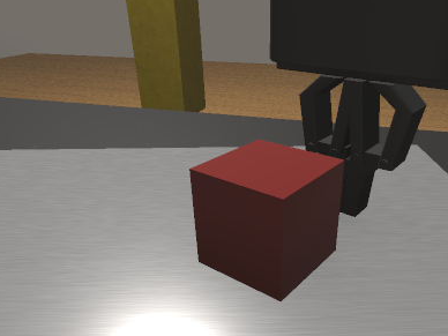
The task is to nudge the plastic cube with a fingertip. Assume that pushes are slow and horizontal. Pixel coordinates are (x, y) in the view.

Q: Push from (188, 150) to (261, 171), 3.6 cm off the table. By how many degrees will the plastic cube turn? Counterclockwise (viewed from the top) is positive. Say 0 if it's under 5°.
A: -16
